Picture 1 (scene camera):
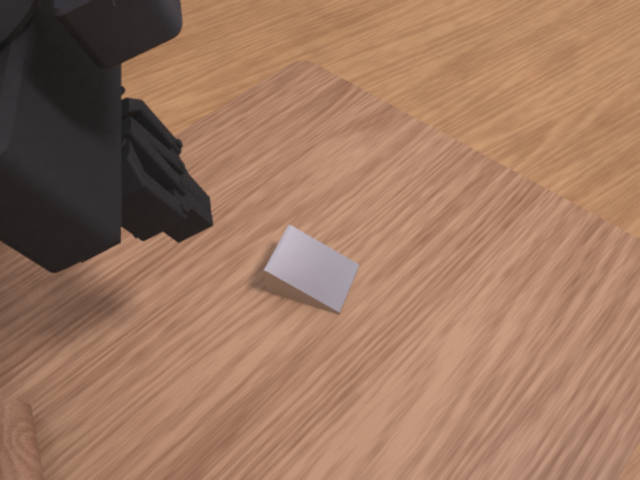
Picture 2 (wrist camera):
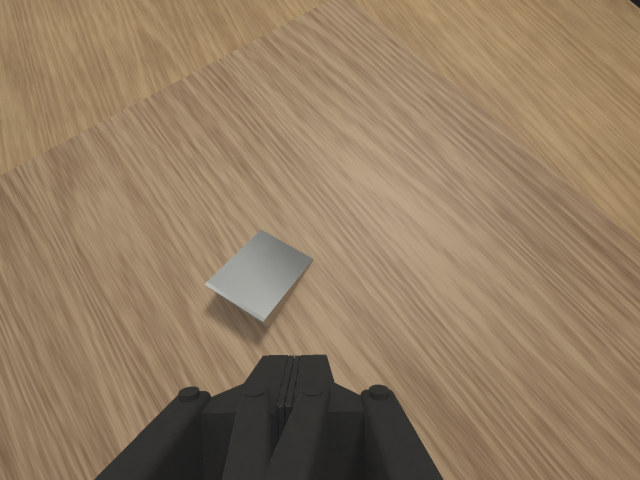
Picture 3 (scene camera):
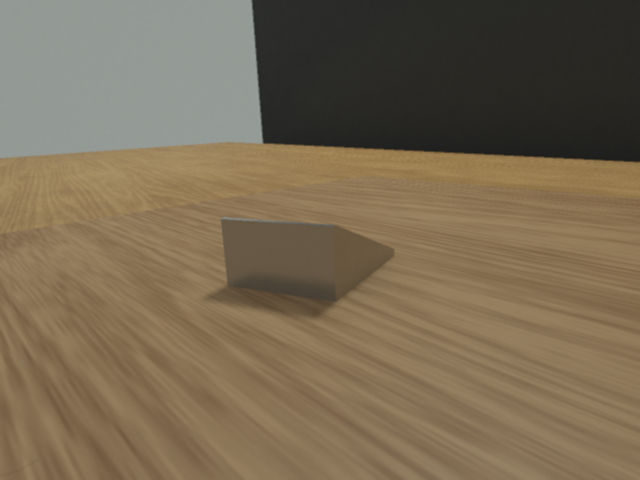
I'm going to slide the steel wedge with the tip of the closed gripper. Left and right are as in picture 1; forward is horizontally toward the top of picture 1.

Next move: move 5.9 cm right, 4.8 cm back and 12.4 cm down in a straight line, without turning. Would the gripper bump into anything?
Yes
